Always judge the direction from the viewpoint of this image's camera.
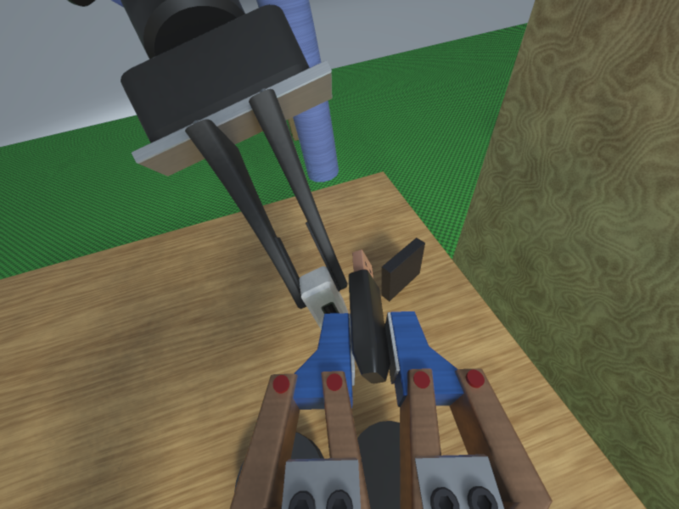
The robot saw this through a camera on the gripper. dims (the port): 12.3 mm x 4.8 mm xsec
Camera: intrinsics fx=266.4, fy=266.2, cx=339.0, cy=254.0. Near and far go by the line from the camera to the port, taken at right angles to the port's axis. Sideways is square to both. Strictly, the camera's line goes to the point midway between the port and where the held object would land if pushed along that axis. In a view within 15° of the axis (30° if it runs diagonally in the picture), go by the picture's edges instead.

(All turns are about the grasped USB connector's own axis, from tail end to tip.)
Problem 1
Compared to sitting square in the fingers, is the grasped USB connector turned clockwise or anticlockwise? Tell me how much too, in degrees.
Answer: 23 degrees anticlockwise
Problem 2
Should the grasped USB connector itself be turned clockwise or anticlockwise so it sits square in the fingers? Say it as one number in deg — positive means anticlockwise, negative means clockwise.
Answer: -23
